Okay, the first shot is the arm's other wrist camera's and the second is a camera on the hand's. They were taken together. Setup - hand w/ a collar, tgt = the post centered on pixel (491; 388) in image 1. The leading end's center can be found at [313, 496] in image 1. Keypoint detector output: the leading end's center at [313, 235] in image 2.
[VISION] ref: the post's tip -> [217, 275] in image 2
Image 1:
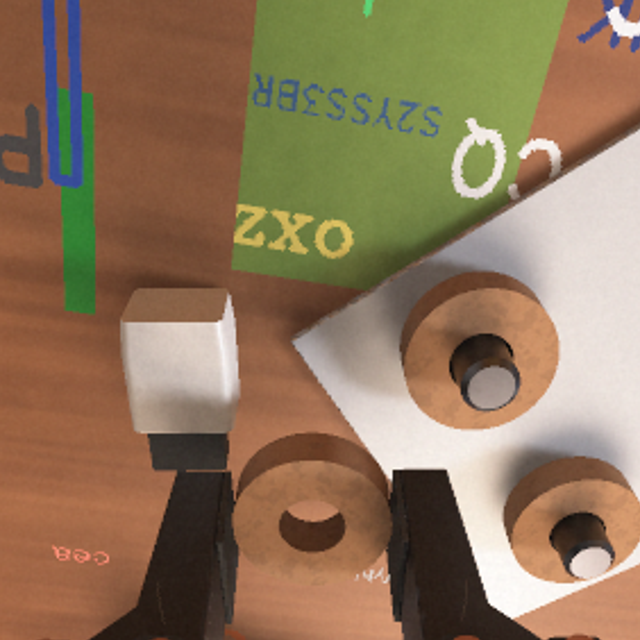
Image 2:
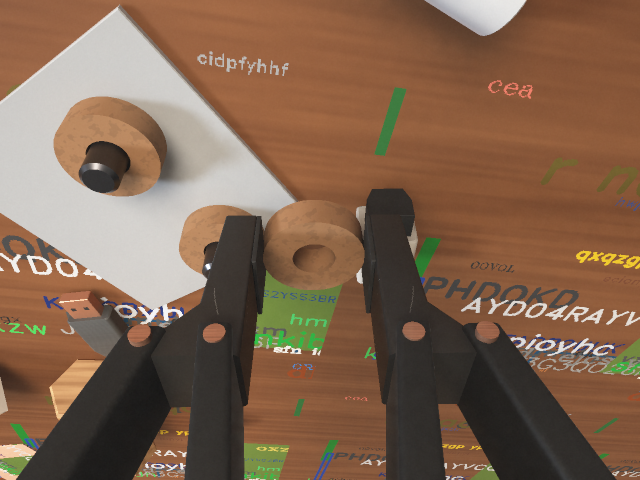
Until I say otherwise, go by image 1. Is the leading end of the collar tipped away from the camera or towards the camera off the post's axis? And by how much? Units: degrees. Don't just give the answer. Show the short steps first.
If it were straight, the collar would be seen about 36° from end-on
It's seen about 36° from end-on
Its tail end leans 36 - 36 = 0°
=> 0°
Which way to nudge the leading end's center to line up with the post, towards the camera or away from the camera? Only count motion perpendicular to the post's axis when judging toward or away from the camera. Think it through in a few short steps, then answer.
Image 1: leading end at [313, 496], post at [491, 388]
Image 2: leading end at [313, 235], post at [217, 275]
Let g be the gap along the axis, d the offset away from image 1's camera, and s the offset to the right in image 1
s ≈ -34.5 mm
In image 1 it looks 5.4 mm out along the axis: 0.5 g + 0.84 d + 0.22 s = 5.4
In image 2 it looks -15.3 mm out along the axis: 0.79 g - 0.55 d + 0.27 s = -15.3
Solving: g = 2.3 mm, d = 14.1 mm
=> towards
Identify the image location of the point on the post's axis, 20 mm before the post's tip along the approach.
[517, 450]
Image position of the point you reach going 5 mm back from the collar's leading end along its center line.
[312, 513]
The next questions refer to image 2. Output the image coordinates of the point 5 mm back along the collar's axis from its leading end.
[313, 248]
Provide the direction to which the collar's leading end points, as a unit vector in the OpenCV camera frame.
[-0.04, -0.72, 0.69]
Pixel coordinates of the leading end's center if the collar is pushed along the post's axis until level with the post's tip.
[313, 229]
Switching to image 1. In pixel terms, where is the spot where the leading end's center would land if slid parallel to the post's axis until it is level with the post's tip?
[313, 489]
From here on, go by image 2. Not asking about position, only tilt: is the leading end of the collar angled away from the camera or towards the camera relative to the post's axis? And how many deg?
away, 1°
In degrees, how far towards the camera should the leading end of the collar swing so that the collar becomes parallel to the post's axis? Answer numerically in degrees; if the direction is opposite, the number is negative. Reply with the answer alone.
1
